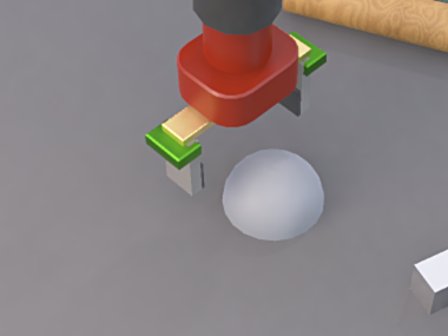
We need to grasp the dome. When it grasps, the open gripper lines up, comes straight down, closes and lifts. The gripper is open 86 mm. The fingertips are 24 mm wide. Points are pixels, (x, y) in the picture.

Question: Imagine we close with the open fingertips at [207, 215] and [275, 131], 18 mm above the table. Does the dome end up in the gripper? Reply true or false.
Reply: false
